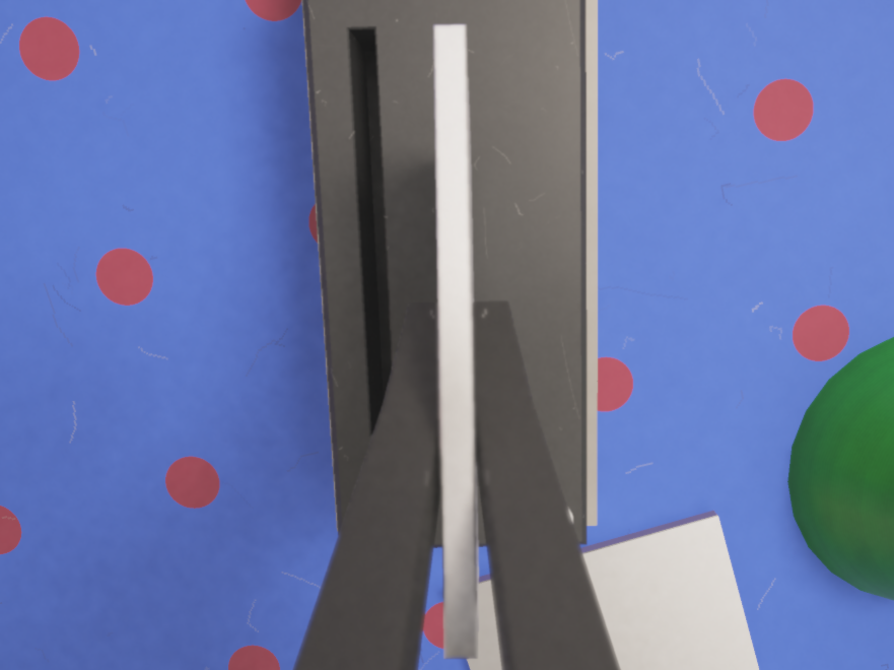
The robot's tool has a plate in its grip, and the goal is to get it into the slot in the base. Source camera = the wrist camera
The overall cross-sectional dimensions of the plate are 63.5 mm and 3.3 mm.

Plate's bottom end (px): [463, 358]
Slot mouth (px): [372, 241]
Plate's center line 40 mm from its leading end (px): [455, 336]
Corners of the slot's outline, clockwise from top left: [348, 29], [374, 28], [394, 434], [371, 435]
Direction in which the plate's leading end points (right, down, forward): [-0.01, 0.04, 1.00]
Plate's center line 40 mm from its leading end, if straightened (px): [450, 428]
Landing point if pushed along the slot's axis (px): [465, 347]
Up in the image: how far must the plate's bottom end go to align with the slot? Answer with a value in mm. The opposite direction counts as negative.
17
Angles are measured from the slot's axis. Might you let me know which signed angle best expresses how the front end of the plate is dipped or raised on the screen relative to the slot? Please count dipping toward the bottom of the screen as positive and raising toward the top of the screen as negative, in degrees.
+13°
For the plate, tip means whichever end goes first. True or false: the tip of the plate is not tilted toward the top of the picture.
True
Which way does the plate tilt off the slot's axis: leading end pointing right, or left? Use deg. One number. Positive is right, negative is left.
-1
